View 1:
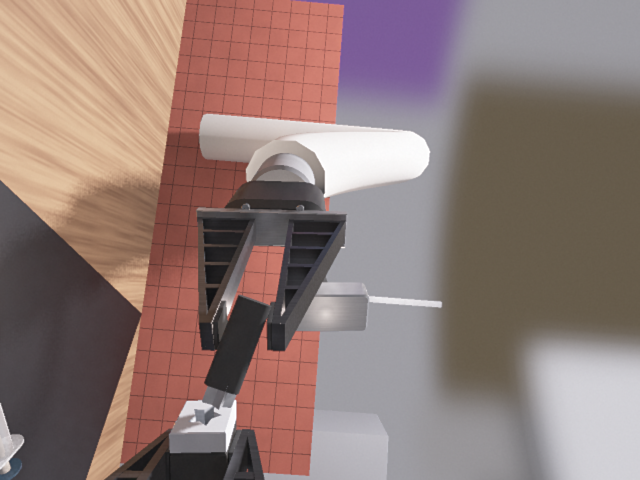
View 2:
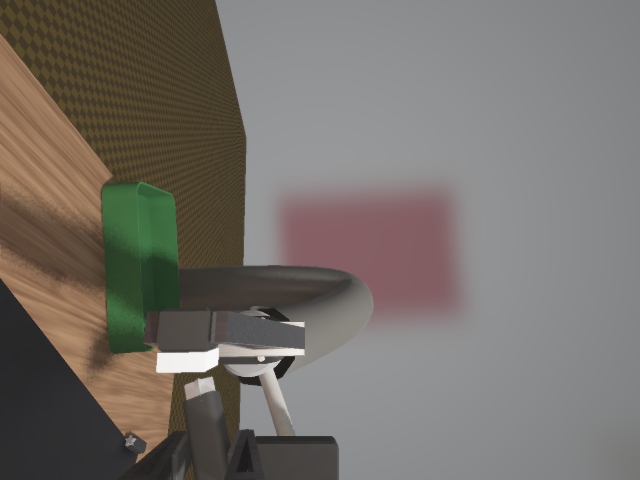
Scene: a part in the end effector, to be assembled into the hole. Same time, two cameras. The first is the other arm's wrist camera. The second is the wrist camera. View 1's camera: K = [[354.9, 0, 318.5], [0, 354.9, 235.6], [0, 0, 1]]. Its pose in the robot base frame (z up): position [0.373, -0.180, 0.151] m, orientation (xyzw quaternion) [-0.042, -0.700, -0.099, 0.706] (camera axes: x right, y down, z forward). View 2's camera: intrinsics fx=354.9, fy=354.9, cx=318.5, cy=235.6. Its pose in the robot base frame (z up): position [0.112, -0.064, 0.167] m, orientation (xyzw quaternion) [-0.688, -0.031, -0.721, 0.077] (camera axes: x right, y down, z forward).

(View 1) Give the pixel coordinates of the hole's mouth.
(205, 415)
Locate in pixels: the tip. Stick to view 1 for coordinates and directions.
(215, 403)
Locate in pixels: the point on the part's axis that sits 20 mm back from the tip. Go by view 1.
(237, 346)
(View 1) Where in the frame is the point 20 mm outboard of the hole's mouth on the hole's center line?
(203, 361)
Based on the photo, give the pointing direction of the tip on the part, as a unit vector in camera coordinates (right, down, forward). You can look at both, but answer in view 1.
[-0.34, 0.93, -0.17]
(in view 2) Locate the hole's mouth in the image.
(188, 368)
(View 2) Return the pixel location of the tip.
(198, 381)
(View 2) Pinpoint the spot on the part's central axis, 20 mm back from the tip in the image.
(208, 435)
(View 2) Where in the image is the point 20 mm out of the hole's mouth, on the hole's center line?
(185, 422)
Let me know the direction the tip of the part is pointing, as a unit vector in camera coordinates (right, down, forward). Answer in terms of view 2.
[-0.34, -0.82, 0.47]
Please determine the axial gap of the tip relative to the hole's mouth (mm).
5.1
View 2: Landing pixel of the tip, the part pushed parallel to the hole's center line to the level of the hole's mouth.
(199, 368)
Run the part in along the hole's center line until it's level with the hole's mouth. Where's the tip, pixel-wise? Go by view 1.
(216, 416)
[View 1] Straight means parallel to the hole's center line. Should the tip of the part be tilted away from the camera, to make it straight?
Yes
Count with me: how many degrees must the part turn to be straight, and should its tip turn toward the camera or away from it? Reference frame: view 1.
12 degrees, away from the camera.
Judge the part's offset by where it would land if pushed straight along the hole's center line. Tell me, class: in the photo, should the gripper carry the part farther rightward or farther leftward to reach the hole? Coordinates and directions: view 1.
It should carry it farther leftward.
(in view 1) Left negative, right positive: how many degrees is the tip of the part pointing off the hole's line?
-23°
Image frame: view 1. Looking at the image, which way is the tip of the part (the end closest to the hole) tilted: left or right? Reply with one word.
left
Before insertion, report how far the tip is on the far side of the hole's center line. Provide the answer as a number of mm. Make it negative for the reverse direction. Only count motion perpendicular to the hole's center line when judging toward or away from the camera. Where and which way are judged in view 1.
-1.8
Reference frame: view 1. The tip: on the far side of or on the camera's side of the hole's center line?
camera's side
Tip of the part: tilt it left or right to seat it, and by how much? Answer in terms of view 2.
Right by 13°
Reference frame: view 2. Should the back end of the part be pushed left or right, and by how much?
Left, 13°
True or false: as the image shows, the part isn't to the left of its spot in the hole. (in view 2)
True
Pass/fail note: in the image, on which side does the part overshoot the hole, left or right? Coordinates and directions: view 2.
Right
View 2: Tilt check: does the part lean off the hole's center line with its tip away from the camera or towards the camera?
away
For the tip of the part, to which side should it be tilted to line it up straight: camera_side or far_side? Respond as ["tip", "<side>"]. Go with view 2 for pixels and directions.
["tip", "camera_side"]
